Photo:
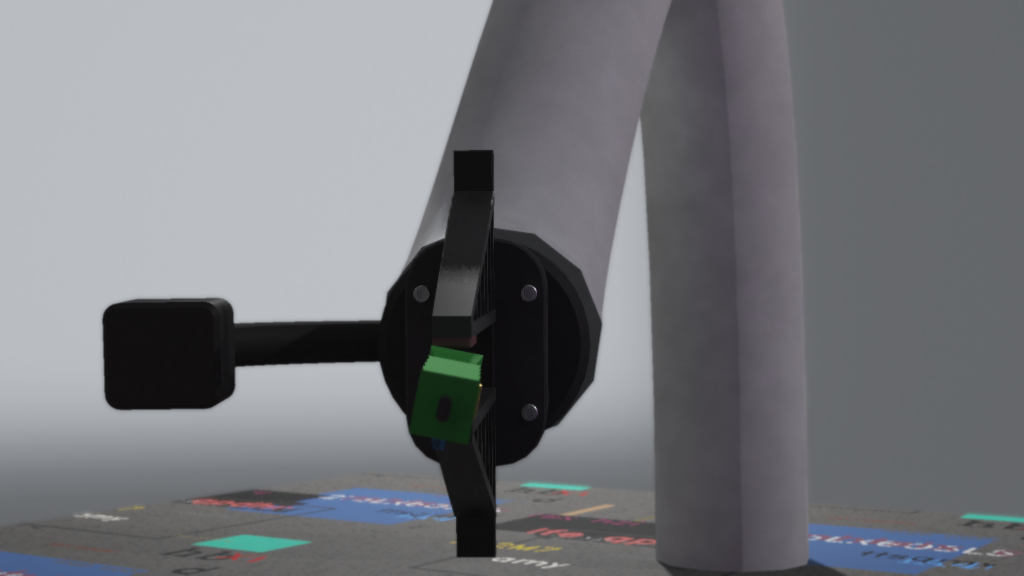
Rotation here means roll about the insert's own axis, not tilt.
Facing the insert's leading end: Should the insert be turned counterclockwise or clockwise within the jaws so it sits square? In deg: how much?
Counterclockwise, 11.4°
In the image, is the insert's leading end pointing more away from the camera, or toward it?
Toward
